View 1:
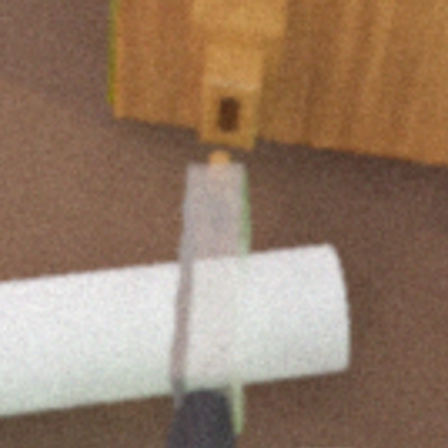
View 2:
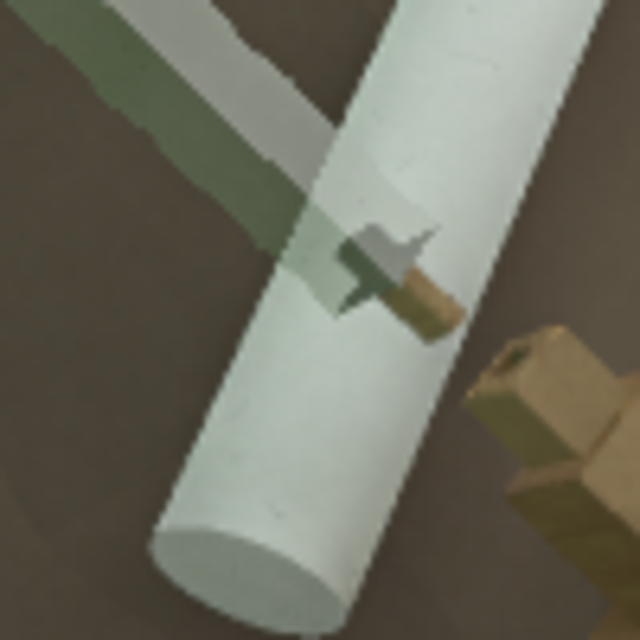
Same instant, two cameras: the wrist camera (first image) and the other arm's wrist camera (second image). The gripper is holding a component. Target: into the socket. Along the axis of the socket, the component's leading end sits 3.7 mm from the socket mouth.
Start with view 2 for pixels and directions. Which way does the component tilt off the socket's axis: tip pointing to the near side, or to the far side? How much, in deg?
Far side, 2°
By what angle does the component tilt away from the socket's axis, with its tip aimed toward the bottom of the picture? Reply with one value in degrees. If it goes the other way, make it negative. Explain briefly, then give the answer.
Tip at (447, 329)
30 mm back along its center line: (119, 14)
If it were straight, that would be at (119, 11)
The difference has a component of 2.1 px toward the bottom of the picture
At about 15.75 px/mm, that's 2.1 / 15.75 = 0.1 mm
Its tail end leans asin(0.1 / 30) = 0° that way
Final answer: 0
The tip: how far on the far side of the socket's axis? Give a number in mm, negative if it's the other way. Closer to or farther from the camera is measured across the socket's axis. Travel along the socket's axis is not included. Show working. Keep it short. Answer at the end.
View 2: tip at (447, 329), socket at (509, 361)
View 1: tip at (222, 167), socket at (228, 115)
Let g be the gap along the axis, d the offset away from view 2's camera, and s the offset downward in view 2
s ≈ 1.3 mm
In view 2 it looks 4.4 mm out along the axis: 0.97 g + 0.24 d = 4.4
In view 1 it looks 5.1 mm out along the axis: 0.55 g + 0.77 d + 0.33 s = 5.1
Solving: g = 3.7 mm, d = 3.4 mm
Final answer: 3.4
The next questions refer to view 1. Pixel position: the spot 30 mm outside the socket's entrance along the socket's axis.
(209, 307)
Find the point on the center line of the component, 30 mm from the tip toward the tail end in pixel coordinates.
(208, 357)
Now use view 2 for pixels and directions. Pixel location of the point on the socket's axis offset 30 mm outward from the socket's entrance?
(179, 41)
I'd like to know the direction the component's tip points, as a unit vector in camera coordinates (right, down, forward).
[0.69, 0.70, 0.21]
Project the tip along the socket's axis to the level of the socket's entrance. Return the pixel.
(486, 367)
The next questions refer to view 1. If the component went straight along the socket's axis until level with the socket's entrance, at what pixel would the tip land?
(224, 146)
